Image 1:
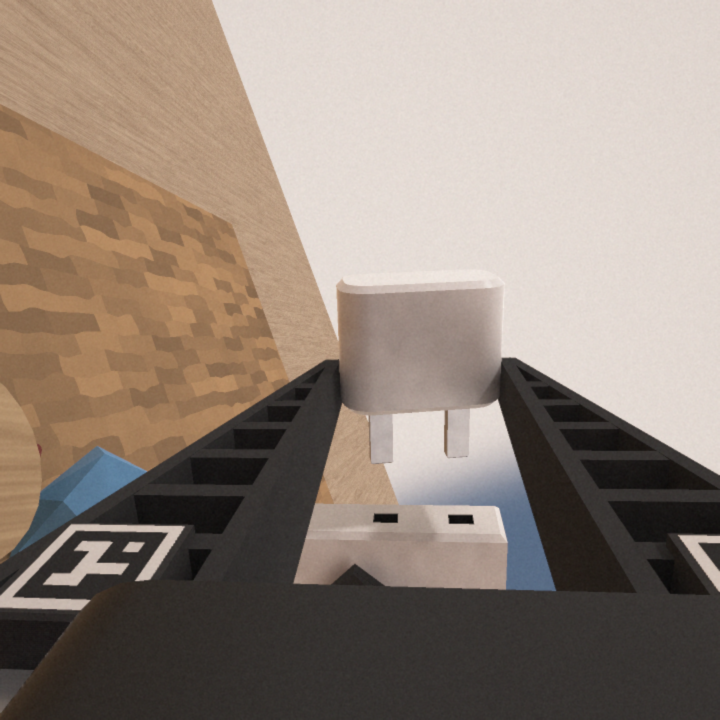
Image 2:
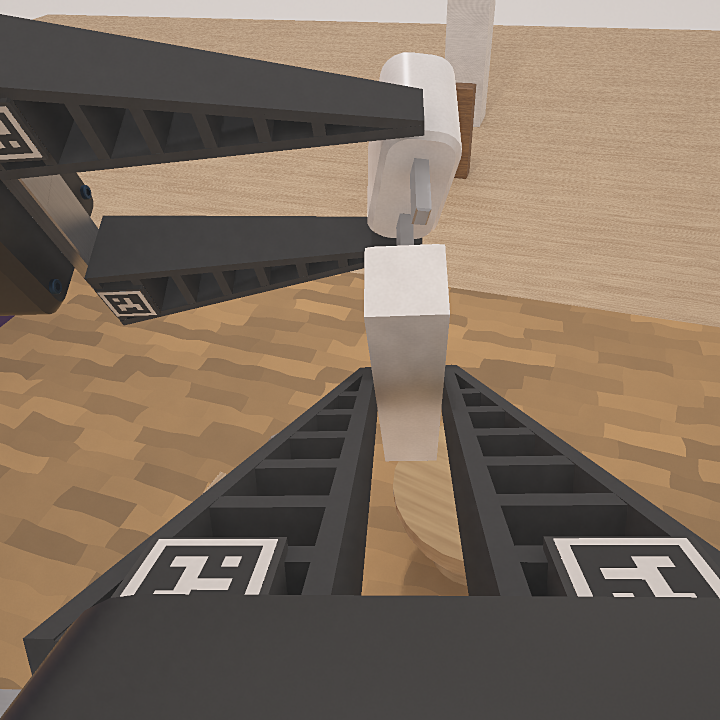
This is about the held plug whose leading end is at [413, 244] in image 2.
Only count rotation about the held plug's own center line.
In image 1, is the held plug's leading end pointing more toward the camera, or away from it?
Away
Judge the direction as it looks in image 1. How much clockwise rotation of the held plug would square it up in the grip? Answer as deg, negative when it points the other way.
11.6
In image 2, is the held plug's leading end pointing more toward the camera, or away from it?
Toward
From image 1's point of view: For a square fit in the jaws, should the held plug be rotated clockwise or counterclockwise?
Clockwise
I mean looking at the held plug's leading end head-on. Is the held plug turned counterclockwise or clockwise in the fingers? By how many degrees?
11.6° clockwise
